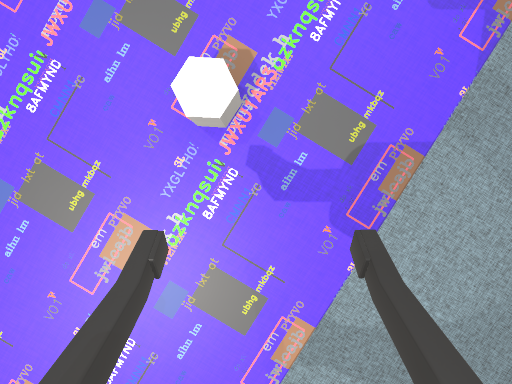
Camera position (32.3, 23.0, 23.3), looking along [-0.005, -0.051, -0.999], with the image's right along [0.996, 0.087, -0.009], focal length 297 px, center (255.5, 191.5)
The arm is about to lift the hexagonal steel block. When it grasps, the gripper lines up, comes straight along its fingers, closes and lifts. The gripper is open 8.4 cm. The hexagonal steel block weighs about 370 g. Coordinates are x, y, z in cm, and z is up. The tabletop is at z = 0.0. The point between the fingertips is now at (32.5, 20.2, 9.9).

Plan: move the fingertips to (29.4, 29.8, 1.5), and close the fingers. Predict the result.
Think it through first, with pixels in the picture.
Open fingertips: (168, 80) and (285, 79)
Their height above the table: 1.5 cm
Way in: clear.
The fingers overlap it by 3.2 cm from their tips.
Width at the pads: 4.3 cm
Once gripped, the pads press on it about 10° from head-on.
Weight: about 370 g
Center of mass: (209, 95)
The pads can hold that.
Answer: It's held firmly, and lifts cleanly.

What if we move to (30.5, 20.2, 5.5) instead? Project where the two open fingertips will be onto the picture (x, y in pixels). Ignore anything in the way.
(155, 221) and (294, 220)

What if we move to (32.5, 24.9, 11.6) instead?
(162, 129) and (377, 128)

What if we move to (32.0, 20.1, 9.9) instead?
(154, 242) and (339, 241)

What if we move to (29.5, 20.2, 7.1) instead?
(126, 224) and (279, 223)

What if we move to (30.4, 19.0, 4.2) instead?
(159, 237) and (288, 237)

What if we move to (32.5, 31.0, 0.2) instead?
(216, 73) and (326, 72)

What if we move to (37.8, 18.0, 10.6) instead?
(279, 305) and (473, 305)
